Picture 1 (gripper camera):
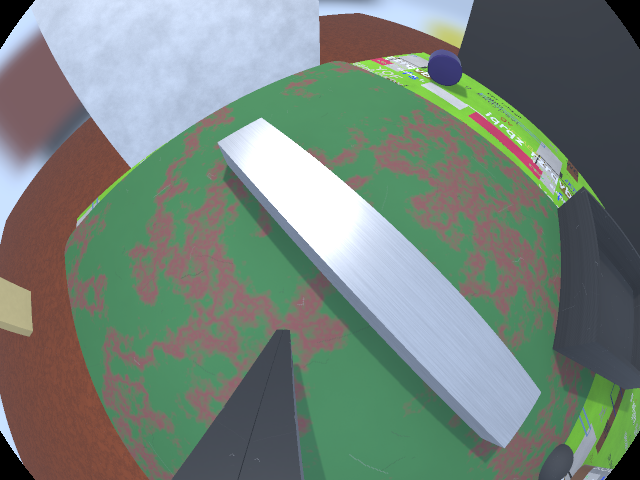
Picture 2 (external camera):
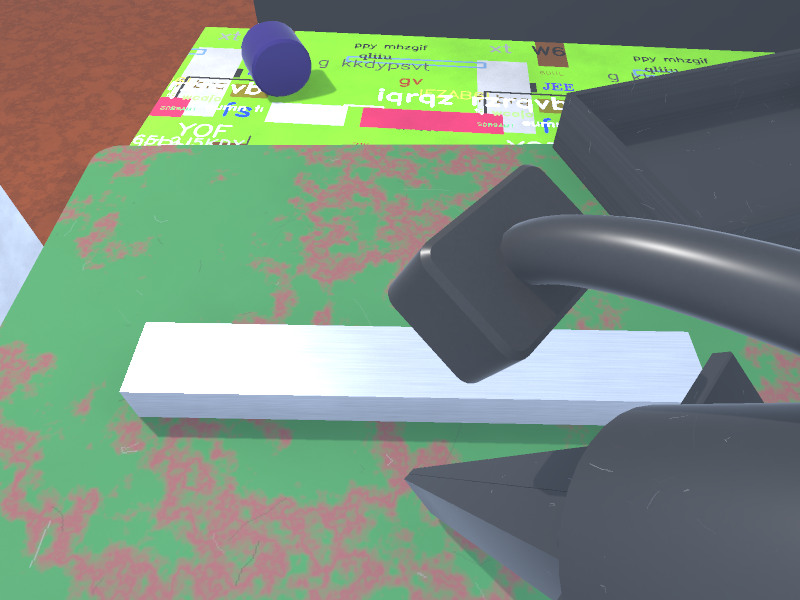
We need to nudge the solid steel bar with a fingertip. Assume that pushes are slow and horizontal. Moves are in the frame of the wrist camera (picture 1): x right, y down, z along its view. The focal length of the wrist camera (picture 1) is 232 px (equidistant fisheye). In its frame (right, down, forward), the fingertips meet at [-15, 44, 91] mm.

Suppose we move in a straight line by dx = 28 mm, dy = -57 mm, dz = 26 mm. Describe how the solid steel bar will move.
It slides, and turns clockwise by about 15° (seen from above).

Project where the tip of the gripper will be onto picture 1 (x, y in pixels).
[345, 214]

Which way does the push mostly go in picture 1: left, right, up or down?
up

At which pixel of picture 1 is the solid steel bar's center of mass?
[372, 266]

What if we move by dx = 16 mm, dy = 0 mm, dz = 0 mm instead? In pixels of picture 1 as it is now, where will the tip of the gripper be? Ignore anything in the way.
[323, 344]

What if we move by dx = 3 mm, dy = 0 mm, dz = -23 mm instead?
[283, 373]

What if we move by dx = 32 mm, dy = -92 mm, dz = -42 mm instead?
[382, 64]

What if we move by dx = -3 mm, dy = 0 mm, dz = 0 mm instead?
[277, 343]
